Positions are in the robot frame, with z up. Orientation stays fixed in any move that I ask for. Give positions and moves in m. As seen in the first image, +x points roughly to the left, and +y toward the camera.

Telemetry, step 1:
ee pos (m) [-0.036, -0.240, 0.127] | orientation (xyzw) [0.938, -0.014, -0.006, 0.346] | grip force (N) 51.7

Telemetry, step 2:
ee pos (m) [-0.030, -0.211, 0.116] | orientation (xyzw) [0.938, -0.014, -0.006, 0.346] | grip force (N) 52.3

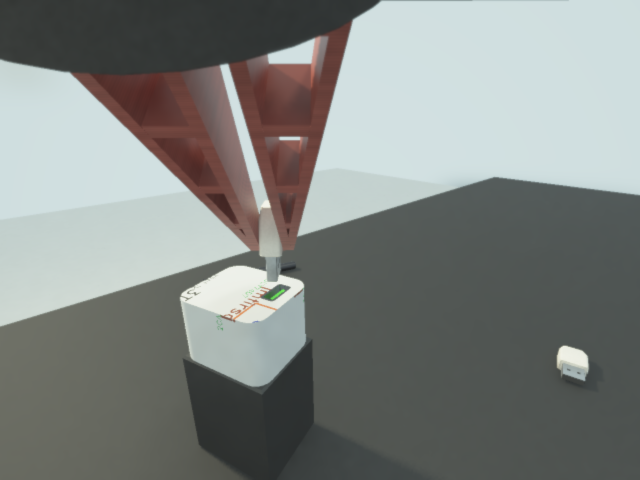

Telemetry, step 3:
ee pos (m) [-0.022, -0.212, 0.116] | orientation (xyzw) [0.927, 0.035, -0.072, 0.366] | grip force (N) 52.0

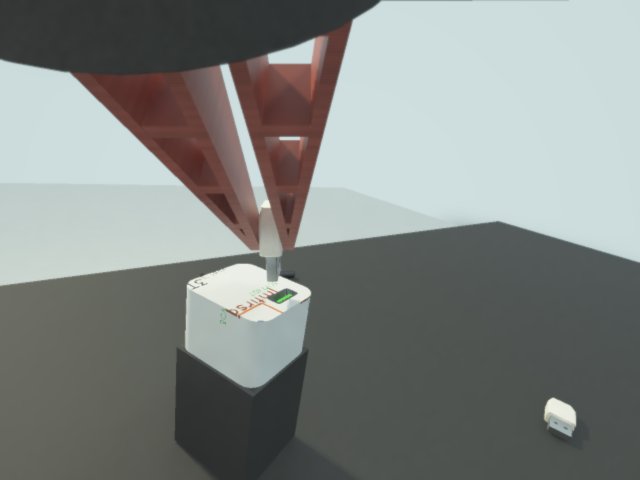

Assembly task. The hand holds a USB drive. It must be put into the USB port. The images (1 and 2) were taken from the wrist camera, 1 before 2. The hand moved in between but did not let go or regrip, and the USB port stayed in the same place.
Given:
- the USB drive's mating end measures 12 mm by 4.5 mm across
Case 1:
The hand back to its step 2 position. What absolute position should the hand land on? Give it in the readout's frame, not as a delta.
[-0.030, -0.211, 0.116]
